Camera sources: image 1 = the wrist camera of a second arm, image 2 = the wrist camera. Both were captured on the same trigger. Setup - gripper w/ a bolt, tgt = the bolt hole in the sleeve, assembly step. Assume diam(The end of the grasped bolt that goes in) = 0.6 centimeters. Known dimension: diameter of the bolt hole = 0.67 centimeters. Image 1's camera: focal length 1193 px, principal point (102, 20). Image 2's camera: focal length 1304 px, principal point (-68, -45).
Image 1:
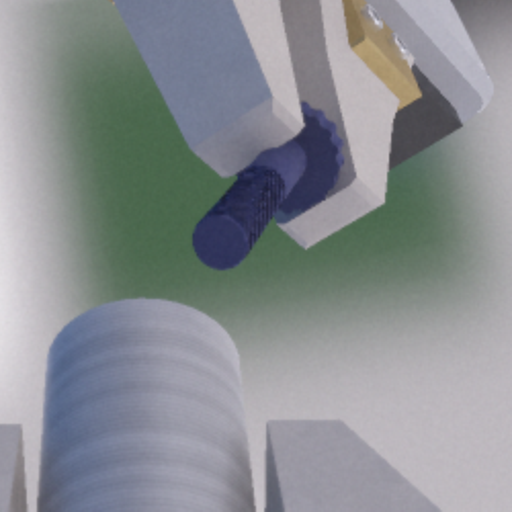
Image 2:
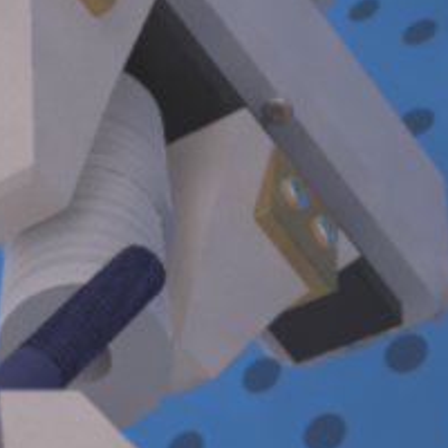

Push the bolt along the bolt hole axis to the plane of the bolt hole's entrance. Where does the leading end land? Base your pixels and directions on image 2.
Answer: (141, 249)

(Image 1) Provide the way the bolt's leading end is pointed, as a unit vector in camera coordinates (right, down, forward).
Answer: [-0.32, 0.12, -0.94]

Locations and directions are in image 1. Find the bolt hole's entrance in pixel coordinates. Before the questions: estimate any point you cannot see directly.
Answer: (142, 368)

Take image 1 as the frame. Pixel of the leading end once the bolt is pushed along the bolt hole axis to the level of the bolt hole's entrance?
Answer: (222, 269)

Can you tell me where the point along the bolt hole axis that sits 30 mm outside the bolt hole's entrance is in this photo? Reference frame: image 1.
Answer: (138, 185)

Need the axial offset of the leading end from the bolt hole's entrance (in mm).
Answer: 3.8 mm

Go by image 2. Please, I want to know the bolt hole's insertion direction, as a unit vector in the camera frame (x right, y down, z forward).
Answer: [0.12, -0.34, 0.93]

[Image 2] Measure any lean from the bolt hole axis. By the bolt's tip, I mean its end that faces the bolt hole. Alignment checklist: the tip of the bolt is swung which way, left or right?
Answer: right

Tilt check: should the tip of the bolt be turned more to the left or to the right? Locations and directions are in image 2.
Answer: left

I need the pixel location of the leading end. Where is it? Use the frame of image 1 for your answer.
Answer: (219, 243)

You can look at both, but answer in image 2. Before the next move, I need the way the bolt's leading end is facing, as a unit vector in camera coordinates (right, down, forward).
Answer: [0.60, -0.28, 0.75]

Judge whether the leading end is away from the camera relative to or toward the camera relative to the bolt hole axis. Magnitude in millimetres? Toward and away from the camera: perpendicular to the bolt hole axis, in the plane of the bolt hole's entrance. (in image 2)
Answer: toward, 14.6 mm

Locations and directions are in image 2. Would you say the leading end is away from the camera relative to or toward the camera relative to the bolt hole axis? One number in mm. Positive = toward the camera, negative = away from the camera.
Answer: +14.6

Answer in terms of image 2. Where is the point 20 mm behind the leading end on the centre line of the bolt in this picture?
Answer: (43, 366)

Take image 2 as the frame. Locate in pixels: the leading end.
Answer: (142, 268)

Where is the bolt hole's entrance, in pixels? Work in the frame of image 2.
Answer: (83, 359)

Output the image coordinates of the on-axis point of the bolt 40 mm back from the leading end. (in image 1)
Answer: (288, 153)
